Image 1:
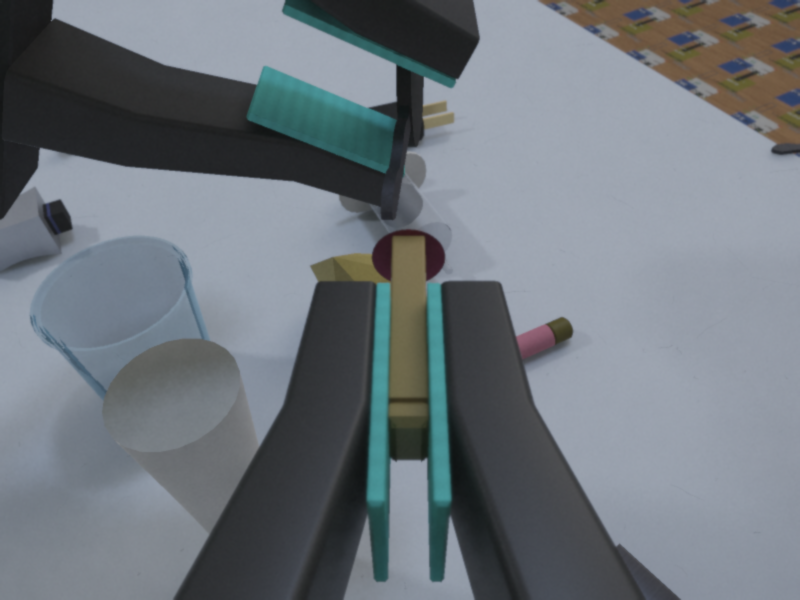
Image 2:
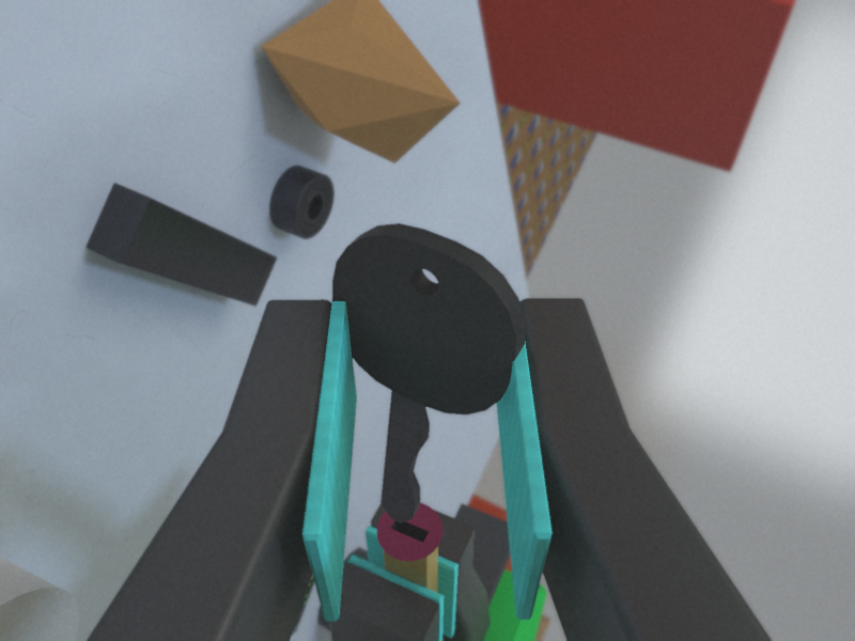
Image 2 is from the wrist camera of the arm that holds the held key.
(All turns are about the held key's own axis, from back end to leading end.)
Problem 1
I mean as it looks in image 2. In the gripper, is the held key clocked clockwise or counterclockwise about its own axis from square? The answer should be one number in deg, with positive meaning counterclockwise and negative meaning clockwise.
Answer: -28.1

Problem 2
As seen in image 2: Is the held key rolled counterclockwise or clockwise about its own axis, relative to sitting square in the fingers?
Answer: Clockwise
